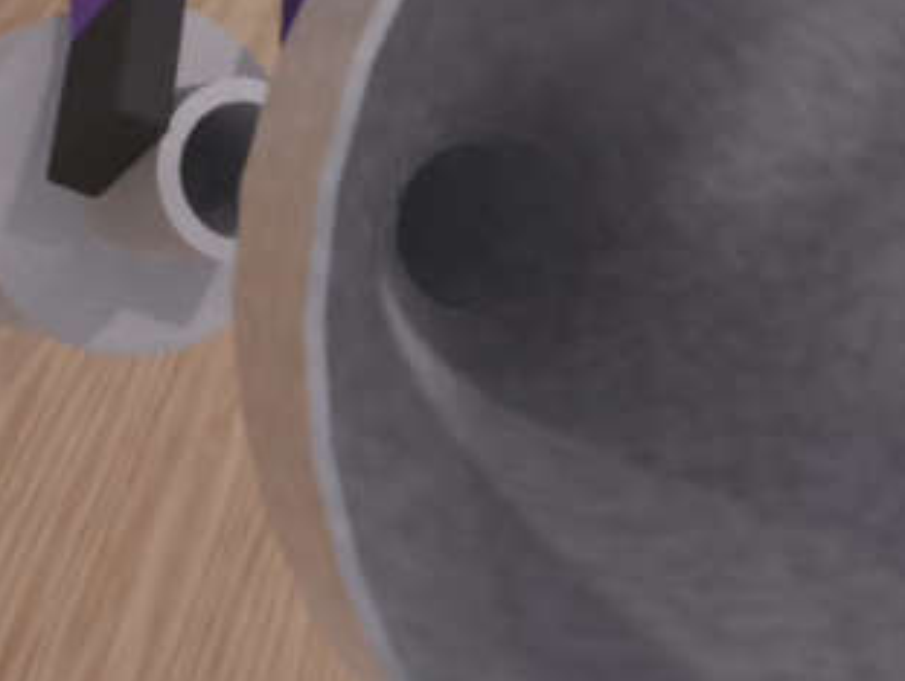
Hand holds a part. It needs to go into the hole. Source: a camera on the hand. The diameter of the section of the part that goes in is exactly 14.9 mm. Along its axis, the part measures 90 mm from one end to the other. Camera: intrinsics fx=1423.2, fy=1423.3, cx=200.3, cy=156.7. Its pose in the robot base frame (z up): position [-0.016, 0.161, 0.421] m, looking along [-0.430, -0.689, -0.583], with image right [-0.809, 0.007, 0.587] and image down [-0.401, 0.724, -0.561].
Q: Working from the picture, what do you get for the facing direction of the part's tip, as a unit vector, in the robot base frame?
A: [-0.18, -0.69, -0.70]
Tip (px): [291, 196]
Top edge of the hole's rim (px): [241, 100]
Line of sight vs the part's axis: 19 degrees
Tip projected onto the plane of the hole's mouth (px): [194, 197]
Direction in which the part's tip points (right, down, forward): [-0.27, -0.03, 0.96]
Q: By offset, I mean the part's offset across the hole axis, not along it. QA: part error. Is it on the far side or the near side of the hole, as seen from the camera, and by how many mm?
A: Near side, 6.9 mm
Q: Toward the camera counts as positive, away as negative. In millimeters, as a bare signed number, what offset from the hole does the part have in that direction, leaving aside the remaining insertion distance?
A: 6.9
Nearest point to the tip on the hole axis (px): [346, 165]
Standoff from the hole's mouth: 25.5 mm
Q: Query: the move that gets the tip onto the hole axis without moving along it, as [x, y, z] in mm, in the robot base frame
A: [-4.9, -4.3, 3.8]
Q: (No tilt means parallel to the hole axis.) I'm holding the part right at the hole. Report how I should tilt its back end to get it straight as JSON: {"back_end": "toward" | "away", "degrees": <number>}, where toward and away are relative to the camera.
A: {"back_end": "away", "degrees": 9}
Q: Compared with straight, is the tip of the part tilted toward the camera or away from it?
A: The tip is tilted 9° away from the camera.
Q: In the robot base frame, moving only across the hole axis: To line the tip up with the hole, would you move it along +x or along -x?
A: -x
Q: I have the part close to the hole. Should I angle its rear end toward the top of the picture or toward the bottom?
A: Top
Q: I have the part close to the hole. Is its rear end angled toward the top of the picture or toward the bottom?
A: Bottom
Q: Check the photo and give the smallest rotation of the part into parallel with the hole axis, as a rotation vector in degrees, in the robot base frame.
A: [7, -5, 4]
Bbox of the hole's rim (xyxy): [179, 100, 305, 240]
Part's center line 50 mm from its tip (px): [517, 234]
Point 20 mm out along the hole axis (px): [321, 166]
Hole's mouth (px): [243, 170]
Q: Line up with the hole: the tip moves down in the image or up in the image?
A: Up
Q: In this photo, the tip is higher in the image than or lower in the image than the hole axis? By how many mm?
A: Lower, 3.1 mm
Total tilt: 9 degrees
